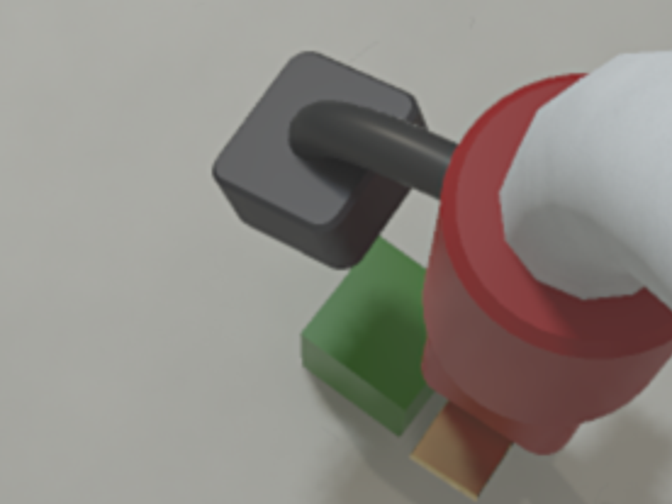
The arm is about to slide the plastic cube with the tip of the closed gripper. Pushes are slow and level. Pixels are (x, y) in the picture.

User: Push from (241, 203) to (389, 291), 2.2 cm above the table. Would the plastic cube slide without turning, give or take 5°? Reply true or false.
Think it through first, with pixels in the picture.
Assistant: In the picture, it goes mostly right.
The center of mass is at (389, 338).
The push's line passes above the center of mass.
Pushing right, above the center of mass, turns it clockwise.
Answer: false
